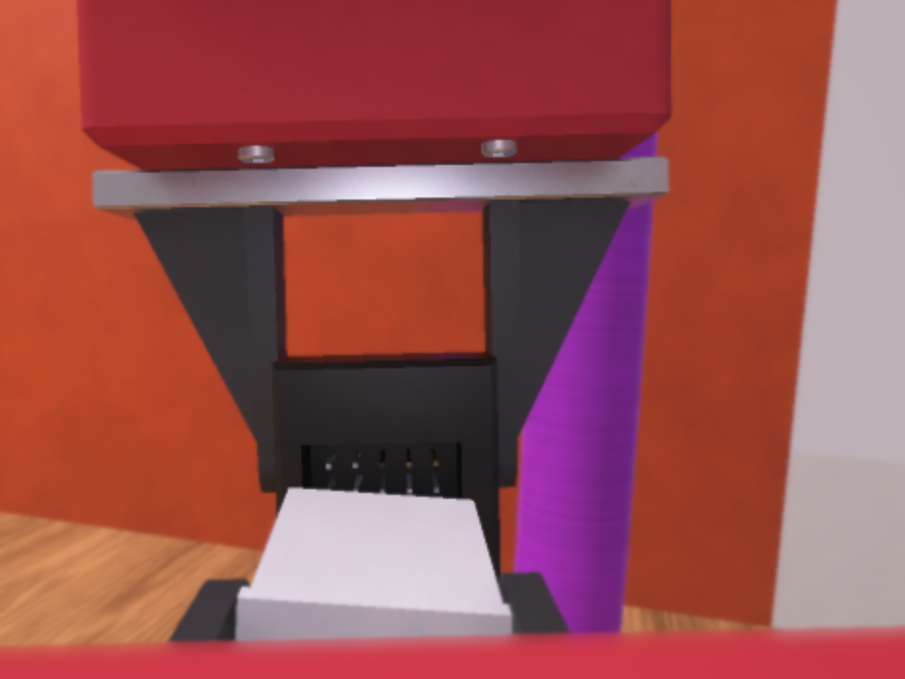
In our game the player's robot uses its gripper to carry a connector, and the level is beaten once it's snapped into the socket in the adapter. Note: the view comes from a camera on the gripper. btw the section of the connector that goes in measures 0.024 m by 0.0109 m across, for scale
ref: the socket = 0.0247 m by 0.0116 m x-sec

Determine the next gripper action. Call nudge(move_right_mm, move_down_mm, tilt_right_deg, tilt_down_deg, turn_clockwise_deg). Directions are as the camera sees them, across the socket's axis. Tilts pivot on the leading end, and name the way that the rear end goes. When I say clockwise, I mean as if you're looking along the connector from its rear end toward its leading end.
nudge(0.1, -2.7, 0, -6, -6)
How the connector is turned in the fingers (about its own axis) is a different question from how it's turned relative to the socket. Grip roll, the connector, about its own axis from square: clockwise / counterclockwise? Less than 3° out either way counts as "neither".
Clockwise
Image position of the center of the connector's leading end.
(378, 532)
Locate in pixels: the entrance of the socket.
(382, 480)
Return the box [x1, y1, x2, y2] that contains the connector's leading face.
[285, 486, 473, 577]
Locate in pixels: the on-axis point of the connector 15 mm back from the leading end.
(376, 587)
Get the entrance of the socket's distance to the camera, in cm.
12.0 cm
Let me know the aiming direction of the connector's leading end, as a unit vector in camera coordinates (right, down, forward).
[-0.01, -0.15, 0.99]
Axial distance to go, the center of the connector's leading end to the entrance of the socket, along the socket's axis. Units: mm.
Hard to tell from nearly end-on: roughly 12 to 25 mm. A side view would settle it.
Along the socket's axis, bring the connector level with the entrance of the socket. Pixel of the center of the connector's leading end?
(381, 498)
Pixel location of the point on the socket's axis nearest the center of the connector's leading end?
(379, 512)
